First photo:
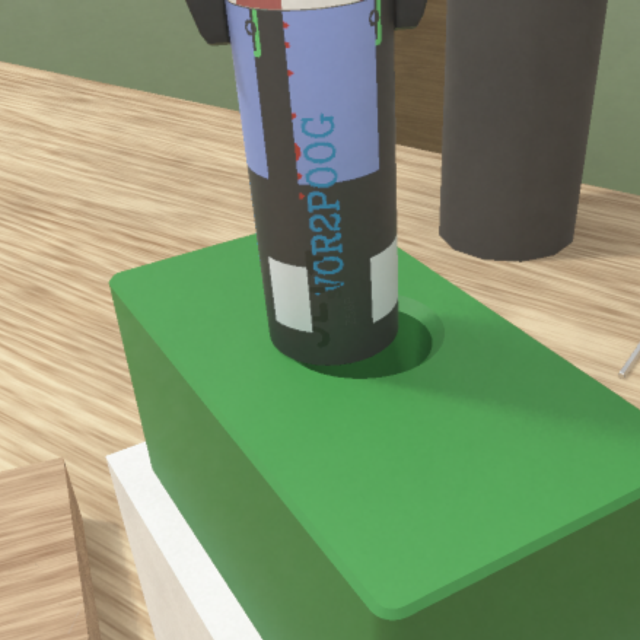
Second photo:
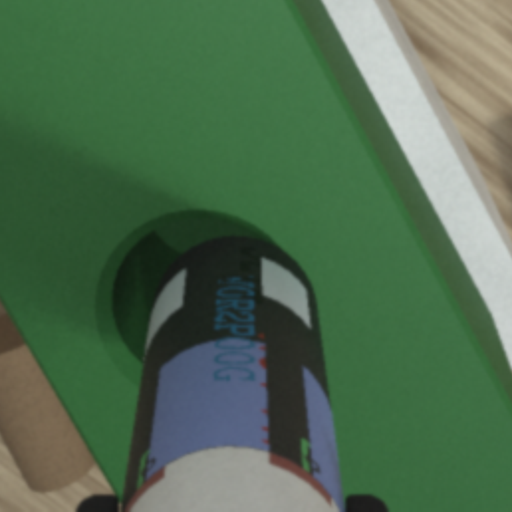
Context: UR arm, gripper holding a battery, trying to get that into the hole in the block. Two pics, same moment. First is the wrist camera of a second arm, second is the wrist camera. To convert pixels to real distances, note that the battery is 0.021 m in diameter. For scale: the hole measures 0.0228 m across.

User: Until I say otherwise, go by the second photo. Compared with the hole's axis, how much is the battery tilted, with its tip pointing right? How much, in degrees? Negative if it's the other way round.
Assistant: -1
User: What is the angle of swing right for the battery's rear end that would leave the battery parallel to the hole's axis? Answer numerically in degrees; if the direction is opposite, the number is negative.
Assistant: -1
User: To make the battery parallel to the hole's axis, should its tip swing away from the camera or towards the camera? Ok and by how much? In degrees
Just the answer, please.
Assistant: 1° towards
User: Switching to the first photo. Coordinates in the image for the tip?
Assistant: (334, 329)
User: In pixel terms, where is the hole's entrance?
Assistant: (362, 331)
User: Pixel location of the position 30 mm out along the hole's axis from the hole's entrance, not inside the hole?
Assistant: (358, 148)
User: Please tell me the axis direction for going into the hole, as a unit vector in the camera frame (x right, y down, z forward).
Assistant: [0.04, 0.78, 0.63]
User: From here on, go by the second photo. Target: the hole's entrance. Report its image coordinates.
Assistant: (199, 309)
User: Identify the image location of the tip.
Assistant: (235, 313)
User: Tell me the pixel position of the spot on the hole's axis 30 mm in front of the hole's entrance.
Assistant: (183, 437)
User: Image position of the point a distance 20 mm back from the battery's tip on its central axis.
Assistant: (234, 390)
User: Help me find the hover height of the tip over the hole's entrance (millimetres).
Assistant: 0.5
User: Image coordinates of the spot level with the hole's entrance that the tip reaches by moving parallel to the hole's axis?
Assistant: (235, 312)
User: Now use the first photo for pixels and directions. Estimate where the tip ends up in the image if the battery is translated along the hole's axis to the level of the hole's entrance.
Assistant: (334, 332)
